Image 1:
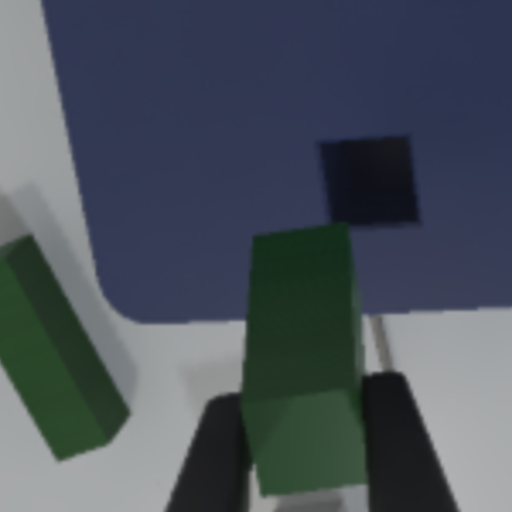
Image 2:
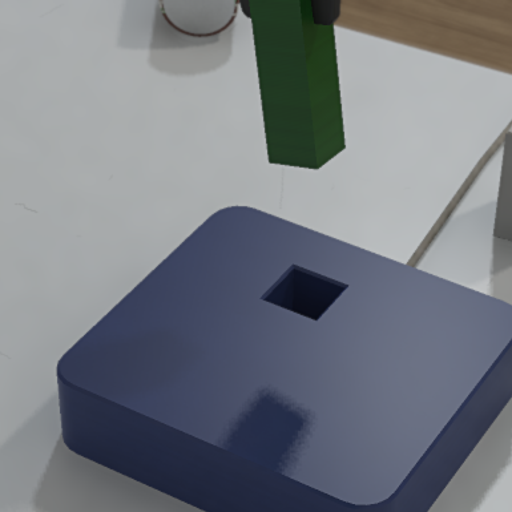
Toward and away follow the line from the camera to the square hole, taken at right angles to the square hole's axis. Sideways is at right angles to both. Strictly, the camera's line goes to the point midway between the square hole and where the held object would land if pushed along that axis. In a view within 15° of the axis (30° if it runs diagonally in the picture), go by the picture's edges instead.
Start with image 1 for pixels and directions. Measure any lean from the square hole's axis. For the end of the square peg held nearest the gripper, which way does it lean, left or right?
right
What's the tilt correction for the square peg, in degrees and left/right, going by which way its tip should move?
14° right
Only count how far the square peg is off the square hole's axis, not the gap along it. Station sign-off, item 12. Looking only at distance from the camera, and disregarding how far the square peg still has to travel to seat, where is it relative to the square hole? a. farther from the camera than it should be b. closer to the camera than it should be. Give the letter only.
b
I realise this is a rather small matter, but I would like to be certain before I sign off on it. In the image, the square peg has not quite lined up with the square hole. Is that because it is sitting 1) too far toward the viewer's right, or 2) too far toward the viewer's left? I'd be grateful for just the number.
2
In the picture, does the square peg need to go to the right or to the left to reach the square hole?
It needs to go to the right.
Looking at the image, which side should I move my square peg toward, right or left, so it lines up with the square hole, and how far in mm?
Right, 1.0 mm
